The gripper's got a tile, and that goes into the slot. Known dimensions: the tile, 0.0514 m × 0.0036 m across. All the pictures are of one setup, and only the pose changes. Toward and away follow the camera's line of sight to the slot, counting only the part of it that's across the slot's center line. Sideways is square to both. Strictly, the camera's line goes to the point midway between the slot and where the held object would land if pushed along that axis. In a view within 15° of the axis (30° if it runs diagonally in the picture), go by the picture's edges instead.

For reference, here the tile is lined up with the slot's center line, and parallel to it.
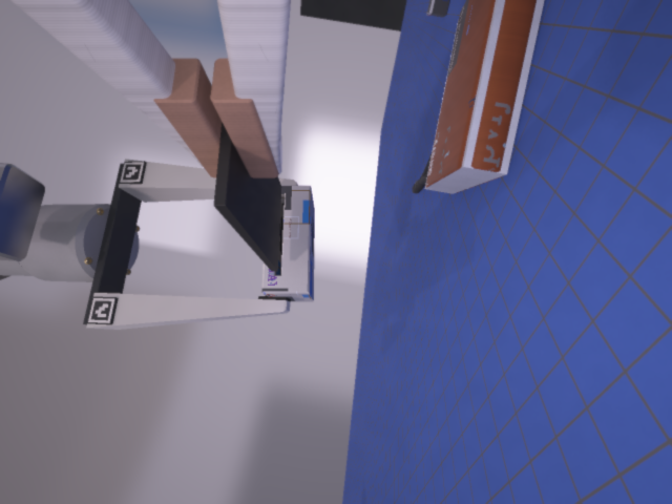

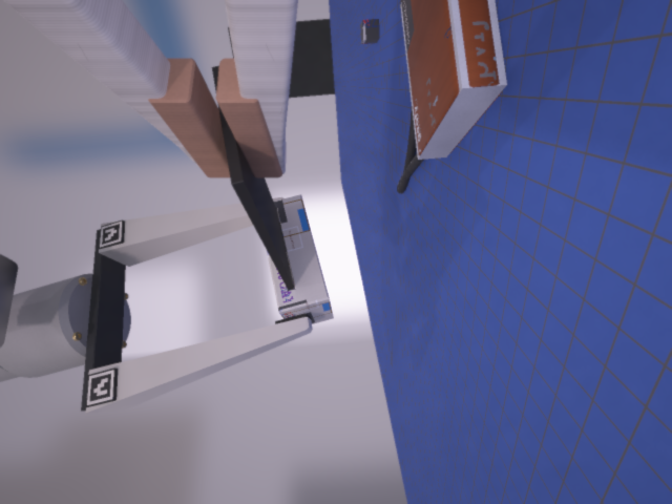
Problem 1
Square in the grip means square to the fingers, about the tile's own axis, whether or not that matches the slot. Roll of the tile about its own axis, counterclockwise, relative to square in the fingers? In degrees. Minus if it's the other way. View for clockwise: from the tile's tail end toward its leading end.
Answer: 15

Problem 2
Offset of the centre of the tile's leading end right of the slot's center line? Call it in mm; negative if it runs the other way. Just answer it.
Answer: 0

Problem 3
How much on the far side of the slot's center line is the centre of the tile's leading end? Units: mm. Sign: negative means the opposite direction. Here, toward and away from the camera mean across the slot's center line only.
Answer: 0

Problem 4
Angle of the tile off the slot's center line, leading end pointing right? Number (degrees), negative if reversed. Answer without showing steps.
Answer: 0

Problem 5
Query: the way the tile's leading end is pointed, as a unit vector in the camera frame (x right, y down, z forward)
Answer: [0.04, 0.42, 0.91]

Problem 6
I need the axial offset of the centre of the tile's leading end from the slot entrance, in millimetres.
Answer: 0

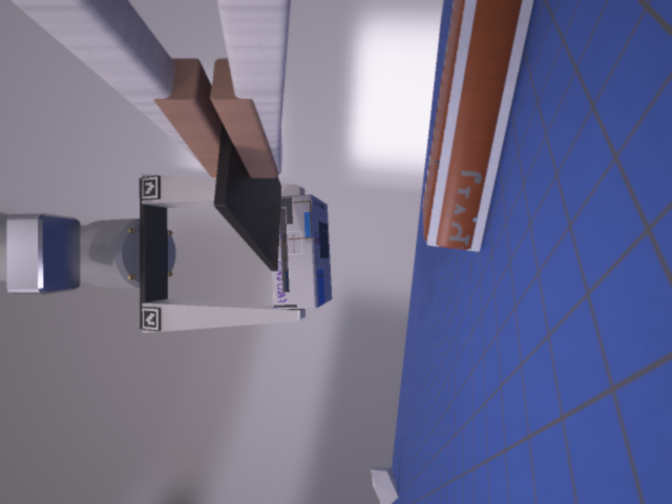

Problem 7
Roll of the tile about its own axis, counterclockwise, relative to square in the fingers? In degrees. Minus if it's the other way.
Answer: 0

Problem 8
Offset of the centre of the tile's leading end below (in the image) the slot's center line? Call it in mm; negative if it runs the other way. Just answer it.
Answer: -12

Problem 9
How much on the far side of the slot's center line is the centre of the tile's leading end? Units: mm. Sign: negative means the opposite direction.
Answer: 2

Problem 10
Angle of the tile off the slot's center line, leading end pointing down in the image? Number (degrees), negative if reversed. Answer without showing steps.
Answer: 16

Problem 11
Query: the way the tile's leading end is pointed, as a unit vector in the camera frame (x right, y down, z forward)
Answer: [0.00, 0.26, 0.97]

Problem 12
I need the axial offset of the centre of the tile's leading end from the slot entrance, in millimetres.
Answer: 11
